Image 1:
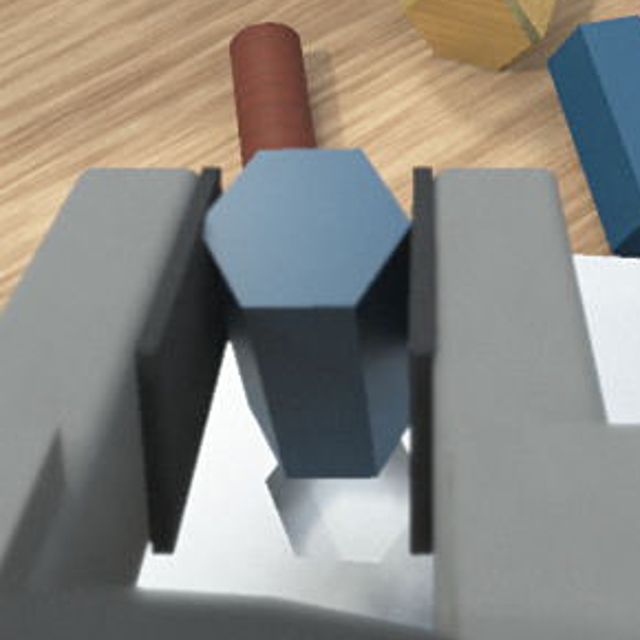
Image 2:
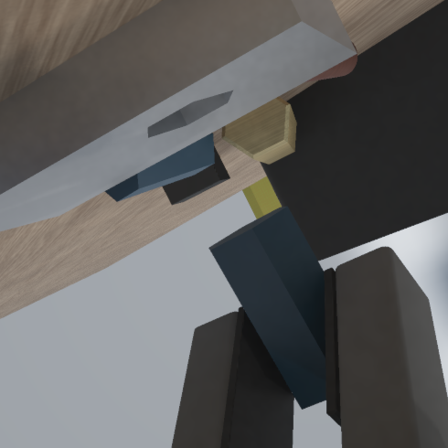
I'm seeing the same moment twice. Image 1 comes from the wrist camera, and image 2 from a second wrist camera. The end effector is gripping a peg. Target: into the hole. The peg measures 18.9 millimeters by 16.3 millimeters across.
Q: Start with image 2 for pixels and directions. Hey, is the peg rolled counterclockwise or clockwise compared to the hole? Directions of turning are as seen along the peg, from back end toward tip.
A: counterclockwise
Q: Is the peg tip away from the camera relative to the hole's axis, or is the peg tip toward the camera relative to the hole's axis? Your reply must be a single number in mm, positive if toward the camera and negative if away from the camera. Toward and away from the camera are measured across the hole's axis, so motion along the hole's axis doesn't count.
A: -0.2
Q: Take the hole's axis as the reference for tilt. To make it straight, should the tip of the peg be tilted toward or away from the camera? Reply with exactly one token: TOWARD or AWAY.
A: AWAY
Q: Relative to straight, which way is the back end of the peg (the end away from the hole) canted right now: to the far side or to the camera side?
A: Far side
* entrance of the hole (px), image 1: (345, 486)
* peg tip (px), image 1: (335, 404)
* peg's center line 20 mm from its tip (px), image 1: (318, 308)
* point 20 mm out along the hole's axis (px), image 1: (337, 421)
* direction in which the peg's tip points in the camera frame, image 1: [0.03, 0.68, 0.73]
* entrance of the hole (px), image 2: (189, 114)
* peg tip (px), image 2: (246, 227)
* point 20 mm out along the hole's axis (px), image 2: (237, 208)
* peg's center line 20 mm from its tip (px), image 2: (297, 316)
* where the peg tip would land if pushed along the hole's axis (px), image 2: (190, 114)
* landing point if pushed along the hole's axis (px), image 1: (346, 484)
